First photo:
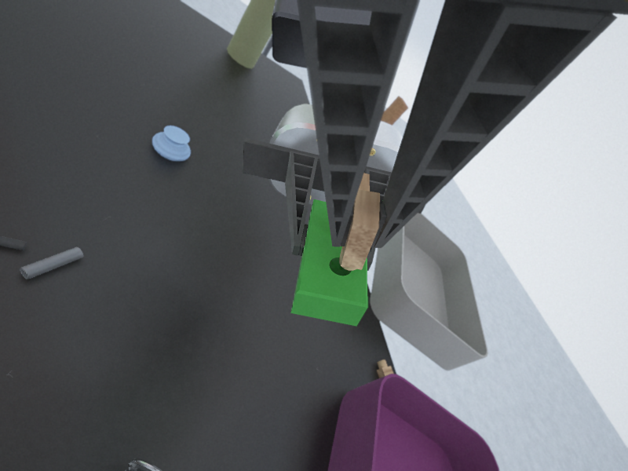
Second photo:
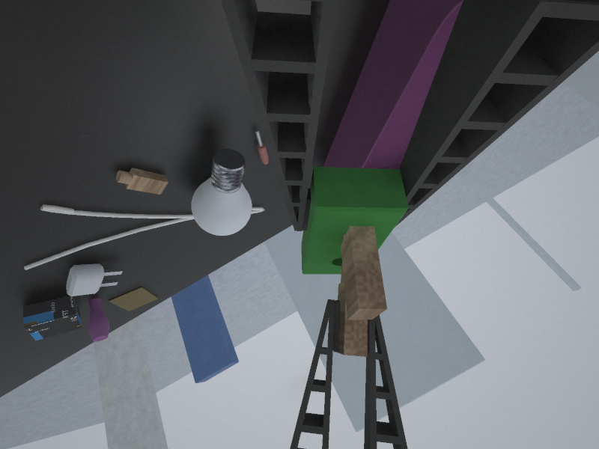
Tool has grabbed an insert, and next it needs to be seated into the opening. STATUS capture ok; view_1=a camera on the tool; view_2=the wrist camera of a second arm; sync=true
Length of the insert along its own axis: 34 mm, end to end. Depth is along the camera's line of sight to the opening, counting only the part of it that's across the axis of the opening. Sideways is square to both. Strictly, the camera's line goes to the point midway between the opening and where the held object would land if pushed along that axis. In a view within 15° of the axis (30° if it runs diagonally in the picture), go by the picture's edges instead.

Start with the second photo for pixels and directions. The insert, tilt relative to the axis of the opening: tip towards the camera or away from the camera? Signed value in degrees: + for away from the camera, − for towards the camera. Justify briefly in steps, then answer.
If it were straight, the insert would be seen about 69° from end-on
It's seen about 77° from end-on
Its back end leans 77 - 69 = 8° away from the camera, so its tip points towards the camera
Answer: -8

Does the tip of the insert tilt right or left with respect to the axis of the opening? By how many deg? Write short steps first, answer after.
Tip at (352, 264)
30 mm back along its center line: (350, 341)
If it were straight, that would be at (361, 341)
The difference has a component of 10.7 px left
At about 2.71 px/mm, that's 10.7 / 2.71 = 3.9 mm
Its back end leans asin(3.9 / 30) = 7° that way, so its tip points right
Answer: right, 7 deg

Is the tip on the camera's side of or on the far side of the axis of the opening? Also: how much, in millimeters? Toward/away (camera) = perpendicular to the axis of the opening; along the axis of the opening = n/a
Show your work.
The second photo: tip at (352, 264), opening at (343, 261)
The first photo: tip at (349, 261), opening at (340, 266)
Let g be the gap along the axis, d the offset away from the second photo's camera, and s the offset to the right in the second photo
s ≈ 3.8 mm
In the second photo it looks 1.3 mm out along the axis: 0.93 g + 0.36 d - 0.01 s = 1.3
In the first photo it looks 3.4 mm out along the axis: 0.66 g - 0.66 d + 0.35 s = 3.4
Solving: g = 1.9 mm, d = -1.2 mm
Answer: camera's side, 1.2 mm
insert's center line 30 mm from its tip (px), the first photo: (364, 216)
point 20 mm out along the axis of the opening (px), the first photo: (353, 233)
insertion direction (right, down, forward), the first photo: [-0.20, 0.68, 0.71]
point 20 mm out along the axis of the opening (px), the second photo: (347, 309)
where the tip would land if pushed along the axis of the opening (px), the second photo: (352, 260)
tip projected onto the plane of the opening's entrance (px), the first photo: (348, 264)

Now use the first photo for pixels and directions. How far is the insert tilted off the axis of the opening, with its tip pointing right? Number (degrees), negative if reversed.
+3

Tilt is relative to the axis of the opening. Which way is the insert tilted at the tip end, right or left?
Right

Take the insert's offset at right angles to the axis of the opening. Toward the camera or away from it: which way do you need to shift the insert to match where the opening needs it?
Toward
